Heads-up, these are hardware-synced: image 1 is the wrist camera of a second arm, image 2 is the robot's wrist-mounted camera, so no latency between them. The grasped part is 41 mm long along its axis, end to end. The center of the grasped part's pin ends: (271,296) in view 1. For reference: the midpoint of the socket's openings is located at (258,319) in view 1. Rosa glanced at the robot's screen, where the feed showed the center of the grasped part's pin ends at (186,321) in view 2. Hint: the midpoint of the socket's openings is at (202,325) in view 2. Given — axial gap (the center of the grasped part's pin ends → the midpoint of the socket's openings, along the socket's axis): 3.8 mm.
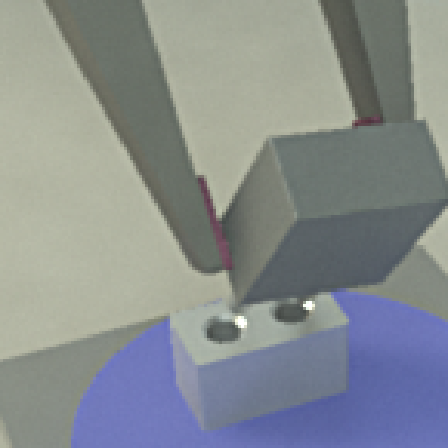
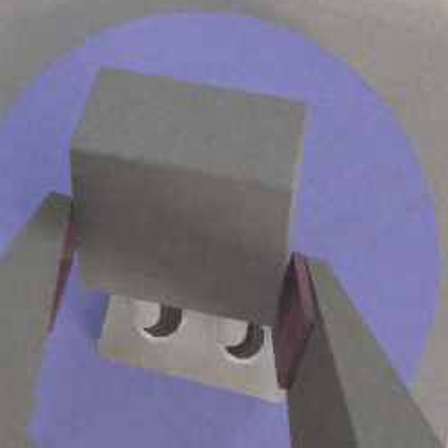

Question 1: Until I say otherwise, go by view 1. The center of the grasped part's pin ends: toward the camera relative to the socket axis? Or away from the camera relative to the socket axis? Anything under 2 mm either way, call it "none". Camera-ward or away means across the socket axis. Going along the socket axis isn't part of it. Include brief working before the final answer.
Tip at (271,296), socket at (258,319)
Gap along the axis ≈ 3.8 mm
Pushed straight in, it lands at (272,314)
Its miss has a component of 3.3 px away from the camera
Scale that way ≈ 3.7 px/mm
Offset = 3.3 / 3.7 = 0.9 mm
Final answer: none
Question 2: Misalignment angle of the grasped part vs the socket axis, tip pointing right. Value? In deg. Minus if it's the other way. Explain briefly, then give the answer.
Tip at (271,296)
30 mm back along its center line: (335,206)
If it were straight, that would be at (262,136)
The difference has a component of 67.0 px right
At about 6.77 px/mm, that's 67.0 / 6.77 = 9.9 mm
Its rear end leans asin(9.9 / 30) = 19° that way, so its tip points left
Final answer: -19
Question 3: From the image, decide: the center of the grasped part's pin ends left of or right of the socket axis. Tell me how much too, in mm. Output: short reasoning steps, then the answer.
Tip at (271,296), socket at (258,319)
Gap along the axis ≈ 3.8 mm
Pushed straight in, it lands at (272,314)
Its miss has a component of 14.6 px right
Scale that way ≈ 6.05 px/mm
Offset = 14.6 / 6.05 = 2.4 mm
Final answer: right, 2.4 mm
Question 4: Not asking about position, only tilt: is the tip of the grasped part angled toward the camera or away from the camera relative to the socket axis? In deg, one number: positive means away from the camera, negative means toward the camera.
+27
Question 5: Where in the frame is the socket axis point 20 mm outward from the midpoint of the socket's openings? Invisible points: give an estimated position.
(251,217)
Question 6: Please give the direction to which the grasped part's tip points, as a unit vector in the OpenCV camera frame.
[-0.28, 0.32, 0.91]
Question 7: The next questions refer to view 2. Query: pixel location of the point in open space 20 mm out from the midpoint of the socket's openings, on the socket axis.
(215,330)
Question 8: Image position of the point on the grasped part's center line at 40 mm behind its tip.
(191,130)
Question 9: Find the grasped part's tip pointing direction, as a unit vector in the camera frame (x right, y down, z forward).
[-0.03, 0.76, 0.65]
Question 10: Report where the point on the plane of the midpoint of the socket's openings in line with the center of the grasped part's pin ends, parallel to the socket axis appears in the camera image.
(184,321)
